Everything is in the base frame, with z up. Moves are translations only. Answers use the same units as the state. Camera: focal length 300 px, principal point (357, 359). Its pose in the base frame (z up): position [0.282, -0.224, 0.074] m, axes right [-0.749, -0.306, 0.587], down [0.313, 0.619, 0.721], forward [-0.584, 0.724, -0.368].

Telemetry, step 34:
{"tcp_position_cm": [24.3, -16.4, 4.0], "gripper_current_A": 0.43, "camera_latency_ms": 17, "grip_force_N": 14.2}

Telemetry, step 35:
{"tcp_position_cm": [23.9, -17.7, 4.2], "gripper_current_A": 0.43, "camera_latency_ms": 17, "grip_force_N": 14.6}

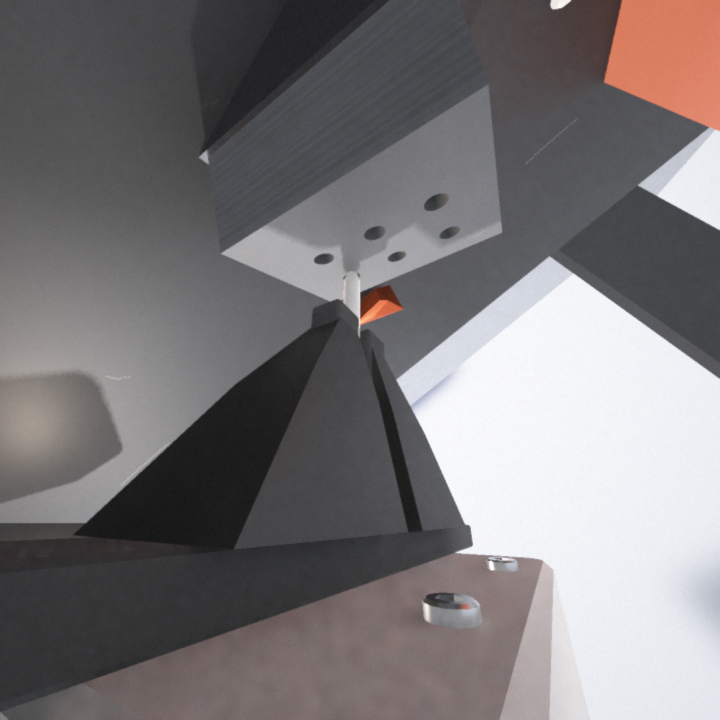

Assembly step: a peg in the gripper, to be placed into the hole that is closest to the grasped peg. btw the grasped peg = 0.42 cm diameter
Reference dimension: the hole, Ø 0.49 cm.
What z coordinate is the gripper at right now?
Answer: 4.2 cm
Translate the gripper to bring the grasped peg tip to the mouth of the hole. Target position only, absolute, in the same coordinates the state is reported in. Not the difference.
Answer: [23.8, -17.5, 4.1]
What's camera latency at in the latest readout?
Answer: 17 ms
